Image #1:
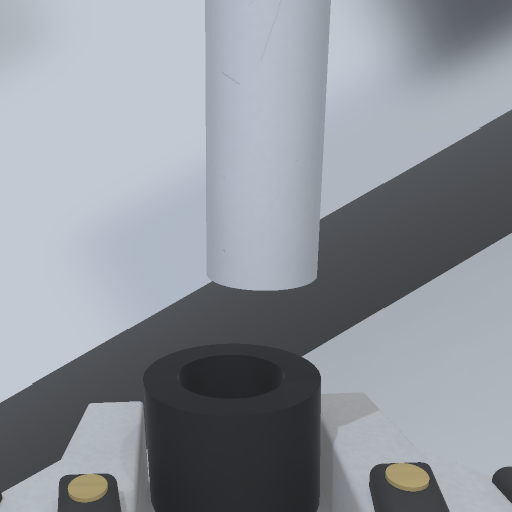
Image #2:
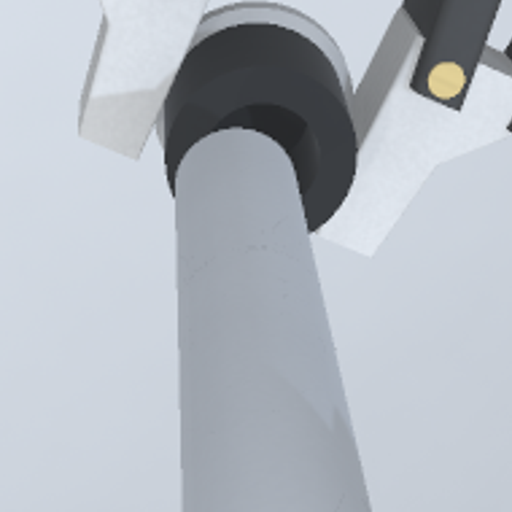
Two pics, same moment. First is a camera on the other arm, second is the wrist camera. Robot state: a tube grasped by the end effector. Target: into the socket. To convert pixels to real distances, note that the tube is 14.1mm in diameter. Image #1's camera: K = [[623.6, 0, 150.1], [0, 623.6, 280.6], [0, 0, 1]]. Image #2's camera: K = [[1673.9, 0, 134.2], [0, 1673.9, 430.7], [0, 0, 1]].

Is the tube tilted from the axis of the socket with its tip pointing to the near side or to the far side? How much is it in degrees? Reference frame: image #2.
Far side, 3 deg

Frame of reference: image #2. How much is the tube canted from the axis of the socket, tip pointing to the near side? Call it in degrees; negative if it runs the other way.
-3

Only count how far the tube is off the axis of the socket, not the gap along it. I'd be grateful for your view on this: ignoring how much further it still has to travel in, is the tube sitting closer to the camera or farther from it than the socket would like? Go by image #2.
closer

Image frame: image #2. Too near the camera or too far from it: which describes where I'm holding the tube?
Too near the camera.
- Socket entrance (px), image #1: (230, 374)
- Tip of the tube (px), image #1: (260, 273)
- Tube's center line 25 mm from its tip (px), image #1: (265, 69)
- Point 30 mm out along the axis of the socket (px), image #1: (224, 149)
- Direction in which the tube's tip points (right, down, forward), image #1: [0.03, 0.95, 0.30]
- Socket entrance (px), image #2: (261, 159)
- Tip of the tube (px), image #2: (235, 187)
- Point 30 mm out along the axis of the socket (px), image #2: (276, 260)
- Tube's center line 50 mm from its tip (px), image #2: (257, 367)
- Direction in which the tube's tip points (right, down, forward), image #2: [0.01, -0.45, 0.89]
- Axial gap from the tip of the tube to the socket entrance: 14.0 mm
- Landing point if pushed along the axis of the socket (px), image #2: (230, 144)
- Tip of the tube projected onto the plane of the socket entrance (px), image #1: (262, 374)

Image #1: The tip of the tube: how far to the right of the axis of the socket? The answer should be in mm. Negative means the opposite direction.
4.3

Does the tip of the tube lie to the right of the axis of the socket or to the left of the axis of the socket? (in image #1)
Right
